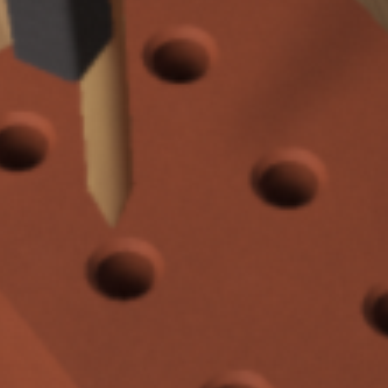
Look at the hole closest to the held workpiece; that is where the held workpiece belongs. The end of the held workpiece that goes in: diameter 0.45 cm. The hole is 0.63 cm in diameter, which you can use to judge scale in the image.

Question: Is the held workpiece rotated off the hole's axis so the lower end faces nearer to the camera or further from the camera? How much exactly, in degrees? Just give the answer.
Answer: 1.3° further
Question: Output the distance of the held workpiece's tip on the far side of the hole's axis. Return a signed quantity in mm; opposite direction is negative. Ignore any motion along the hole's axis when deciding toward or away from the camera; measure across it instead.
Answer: -3
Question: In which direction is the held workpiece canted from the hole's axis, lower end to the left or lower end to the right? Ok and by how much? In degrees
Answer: 2.0° left
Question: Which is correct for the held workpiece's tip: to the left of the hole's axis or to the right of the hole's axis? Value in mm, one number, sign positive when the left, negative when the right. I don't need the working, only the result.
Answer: 1
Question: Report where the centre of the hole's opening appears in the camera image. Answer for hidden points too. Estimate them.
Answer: (124, 269)
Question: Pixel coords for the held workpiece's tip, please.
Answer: (113, 225)
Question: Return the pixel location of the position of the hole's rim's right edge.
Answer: (155, 266)
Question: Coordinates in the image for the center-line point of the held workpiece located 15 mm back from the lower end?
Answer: (107, 130)
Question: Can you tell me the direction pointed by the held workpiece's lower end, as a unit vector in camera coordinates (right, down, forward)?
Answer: [-0.05, 0.47, 0.88]
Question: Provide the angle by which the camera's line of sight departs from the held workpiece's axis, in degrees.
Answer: 36.8
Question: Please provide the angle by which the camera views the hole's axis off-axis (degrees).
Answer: 37.3
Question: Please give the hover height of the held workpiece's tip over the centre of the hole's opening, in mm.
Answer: 11
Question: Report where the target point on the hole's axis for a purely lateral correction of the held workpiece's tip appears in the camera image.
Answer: (116, 203)
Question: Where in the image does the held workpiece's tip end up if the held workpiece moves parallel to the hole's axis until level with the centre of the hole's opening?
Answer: (121, 291)
